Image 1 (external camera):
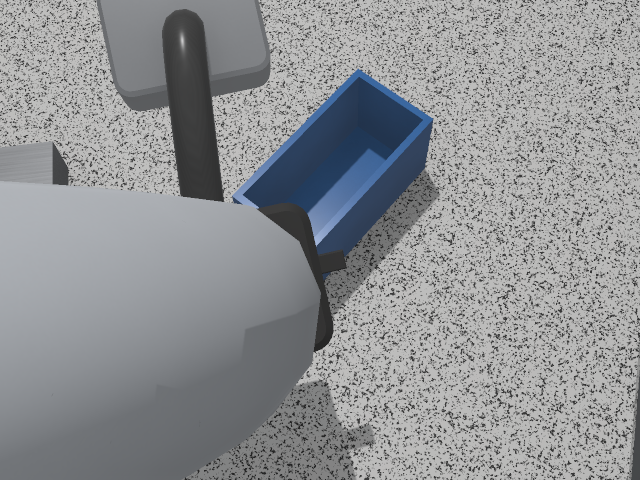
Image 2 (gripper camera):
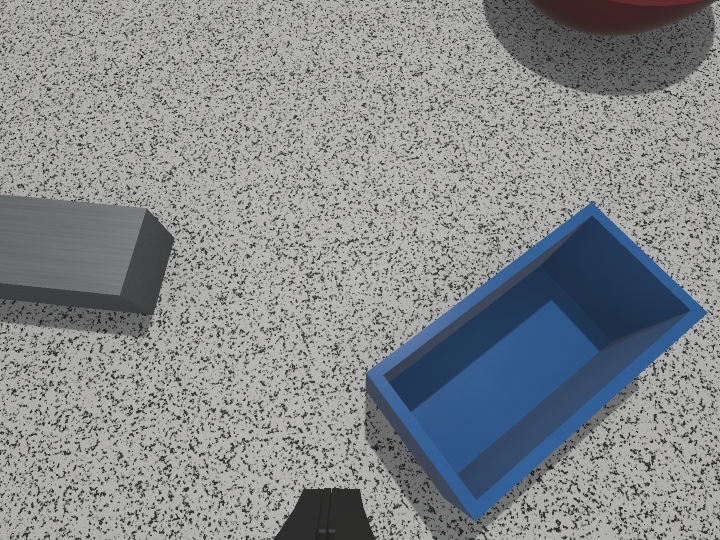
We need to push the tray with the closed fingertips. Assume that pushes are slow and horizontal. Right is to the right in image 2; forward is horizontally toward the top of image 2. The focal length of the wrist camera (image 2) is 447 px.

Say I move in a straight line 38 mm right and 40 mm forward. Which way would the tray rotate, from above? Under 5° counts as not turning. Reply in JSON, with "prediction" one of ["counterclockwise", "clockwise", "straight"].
{"prediction": "clockwise"}

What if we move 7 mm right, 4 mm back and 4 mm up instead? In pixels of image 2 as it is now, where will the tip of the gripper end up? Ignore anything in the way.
(352, 518)

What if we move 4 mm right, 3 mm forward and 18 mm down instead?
(346, 487)

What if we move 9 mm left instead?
(303, 502)
